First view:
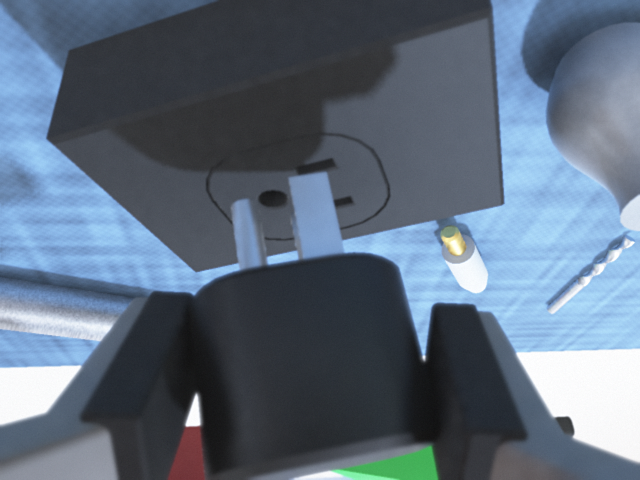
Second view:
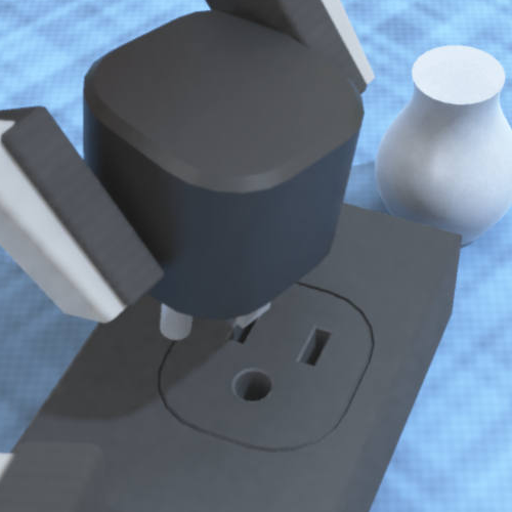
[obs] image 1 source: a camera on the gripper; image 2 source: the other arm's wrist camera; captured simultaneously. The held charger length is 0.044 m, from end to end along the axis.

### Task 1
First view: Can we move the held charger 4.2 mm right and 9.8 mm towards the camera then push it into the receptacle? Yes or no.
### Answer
No. That move goes the wrong way. Swing the held charger's tail end 7 deg left and 7 deg towards the camera, pivoting on its leading end. Twist it 18 deg counterclockwise, as seen from its tail end. Shift the held charger 4.2 mm right and 9.8 mm away from the camera. Then slide it straight in.
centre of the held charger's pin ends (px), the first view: x=278, y=198
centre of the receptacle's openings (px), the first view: x=300, y=193
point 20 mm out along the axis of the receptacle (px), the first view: x=305, y=283
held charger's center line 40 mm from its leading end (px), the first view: x=320, y=436
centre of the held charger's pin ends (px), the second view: x=201, y=310
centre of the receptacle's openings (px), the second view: x=267, y=357
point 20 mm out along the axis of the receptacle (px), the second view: x=261, y=276
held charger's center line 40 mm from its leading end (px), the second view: x=225, y=113
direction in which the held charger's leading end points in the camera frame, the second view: [-0.18, 0.63, 0.76]
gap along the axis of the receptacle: 8.1 mm
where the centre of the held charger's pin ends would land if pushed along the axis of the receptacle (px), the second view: x=206, y=342
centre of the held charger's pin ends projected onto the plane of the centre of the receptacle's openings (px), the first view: x=277, y=162
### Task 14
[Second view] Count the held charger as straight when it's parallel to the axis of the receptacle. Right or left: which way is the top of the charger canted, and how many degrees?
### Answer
Right, 10 degrees
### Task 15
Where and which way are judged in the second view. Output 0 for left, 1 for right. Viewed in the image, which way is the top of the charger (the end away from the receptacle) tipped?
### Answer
1
